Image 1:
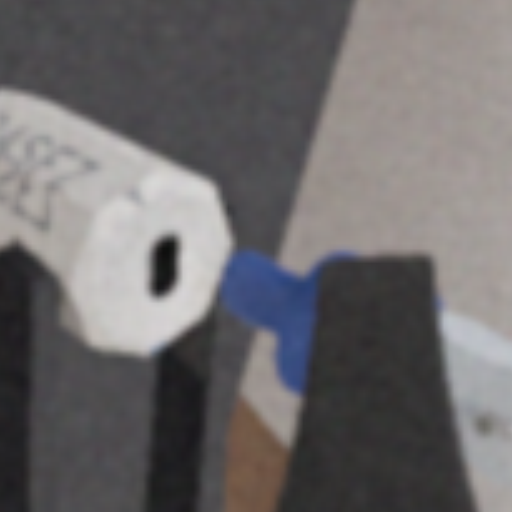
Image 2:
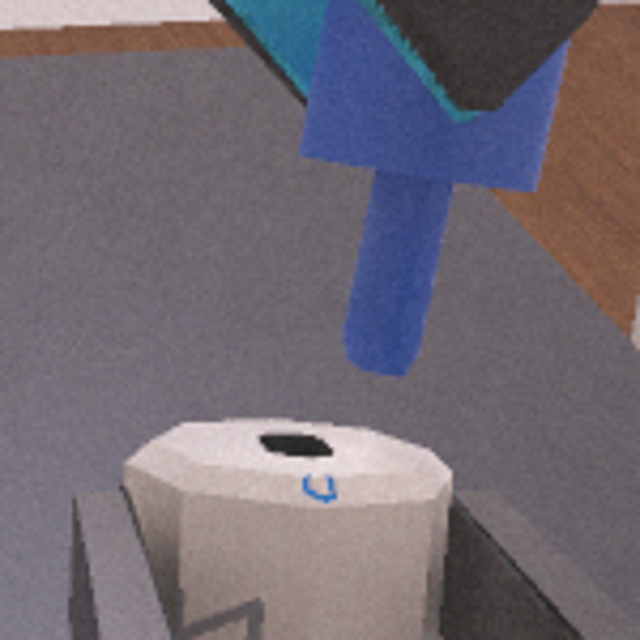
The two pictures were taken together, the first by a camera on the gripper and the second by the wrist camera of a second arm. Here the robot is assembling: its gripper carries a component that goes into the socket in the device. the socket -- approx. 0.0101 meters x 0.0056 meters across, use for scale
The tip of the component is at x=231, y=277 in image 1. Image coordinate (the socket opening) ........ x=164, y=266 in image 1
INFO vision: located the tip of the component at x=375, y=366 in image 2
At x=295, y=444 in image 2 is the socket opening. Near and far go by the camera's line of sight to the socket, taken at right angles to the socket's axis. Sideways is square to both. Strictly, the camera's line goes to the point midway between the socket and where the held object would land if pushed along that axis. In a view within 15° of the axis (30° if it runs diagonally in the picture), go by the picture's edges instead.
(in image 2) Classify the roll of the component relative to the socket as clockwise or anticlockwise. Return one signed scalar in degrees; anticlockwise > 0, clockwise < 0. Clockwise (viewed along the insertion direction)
3.6

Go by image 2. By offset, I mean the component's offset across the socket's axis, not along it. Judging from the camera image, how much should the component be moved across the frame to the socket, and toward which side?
6 mm toward the left

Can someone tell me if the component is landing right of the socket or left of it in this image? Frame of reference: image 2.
It's landing right of it.

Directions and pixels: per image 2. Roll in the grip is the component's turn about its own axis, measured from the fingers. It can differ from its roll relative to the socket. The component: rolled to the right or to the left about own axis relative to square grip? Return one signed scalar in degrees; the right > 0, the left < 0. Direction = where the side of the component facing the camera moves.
-11.2
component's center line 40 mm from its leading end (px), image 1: x=467, y=393
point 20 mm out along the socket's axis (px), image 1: x=258, y=322
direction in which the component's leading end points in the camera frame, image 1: [-0.78, -0.31, 0.54]
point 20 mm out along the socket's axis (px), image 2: x=310, y=214
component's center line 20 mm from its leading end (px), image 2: x=422, y=133
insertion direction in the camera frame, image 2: [-0.03, 0.98, 0.19]
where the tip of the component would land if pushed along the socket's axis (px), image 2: x=369, y=448
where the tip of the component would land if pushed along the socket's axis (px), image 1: x=199, y=259
